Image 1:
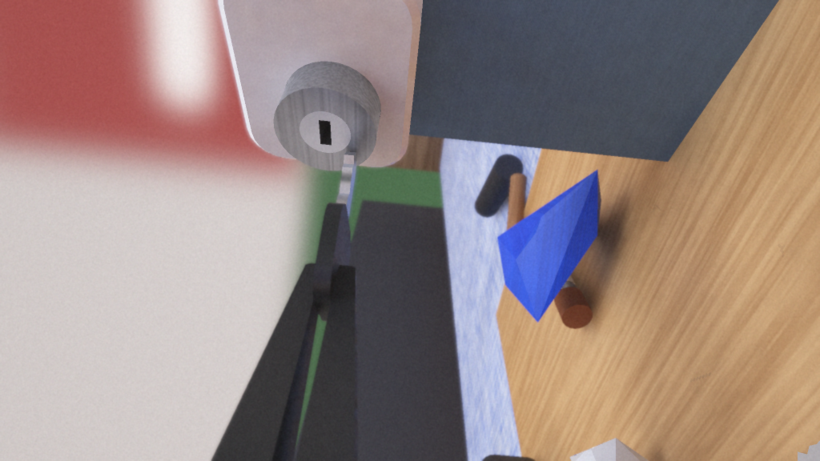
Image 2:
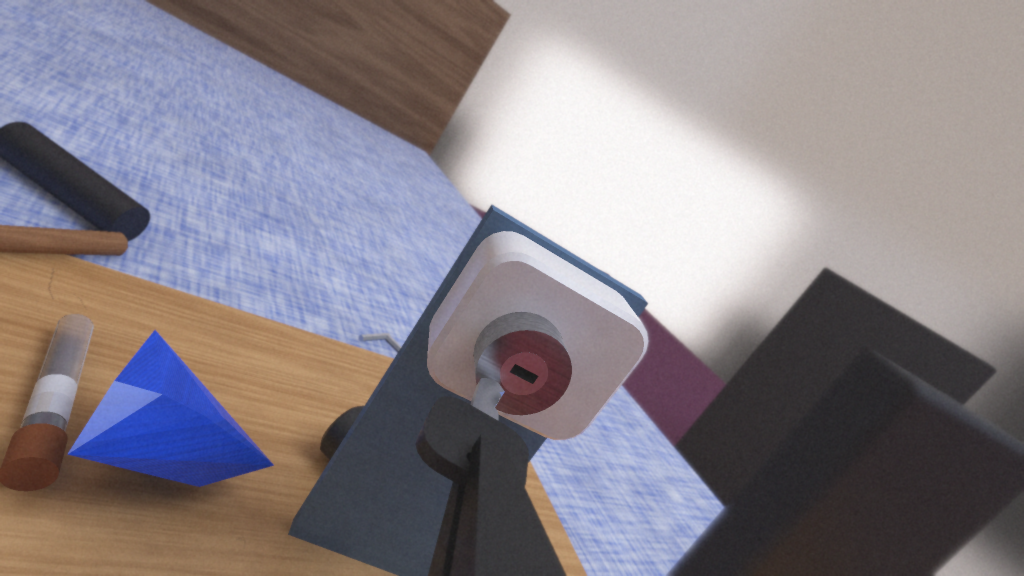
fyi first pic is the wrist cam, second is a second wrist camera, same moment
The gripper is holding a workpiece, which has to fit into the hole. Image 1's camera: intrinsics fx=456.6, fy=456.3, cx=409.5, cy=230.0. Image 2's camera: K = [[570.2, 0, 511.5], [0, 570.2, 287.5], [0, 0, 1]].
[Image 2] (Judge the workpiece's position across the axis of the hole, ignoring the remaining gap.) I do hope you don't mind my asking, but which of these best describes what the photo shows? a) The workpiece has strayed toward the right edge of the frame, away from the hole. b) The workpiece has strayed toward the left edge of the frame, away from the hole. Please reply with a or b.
b

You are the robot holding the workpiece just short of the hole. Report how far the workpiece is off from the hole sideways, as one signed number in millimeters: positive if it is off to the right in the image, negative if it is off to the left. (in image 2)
-9.3 mm

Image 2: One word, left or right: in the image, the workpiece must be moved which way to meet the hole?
right

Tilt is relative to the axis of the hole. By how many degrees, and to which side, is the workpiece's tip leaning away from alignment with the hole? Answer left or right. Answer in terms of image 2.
9 degrees, right

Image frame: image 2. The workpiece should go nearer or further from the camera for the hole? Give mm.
Nearer, 1.1 mm.

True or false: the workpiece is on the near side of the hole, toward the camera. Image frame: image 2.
False

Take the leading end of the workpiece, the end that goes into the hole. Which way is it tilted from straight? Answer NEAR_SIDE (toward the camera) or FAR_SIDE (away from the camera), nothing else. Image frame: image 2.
FAR_SIDE

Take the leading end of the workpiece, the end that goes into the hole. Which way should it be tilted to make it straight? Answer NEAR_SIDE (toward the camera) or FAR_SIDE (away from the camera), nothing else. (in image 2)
NEAR_SIDE
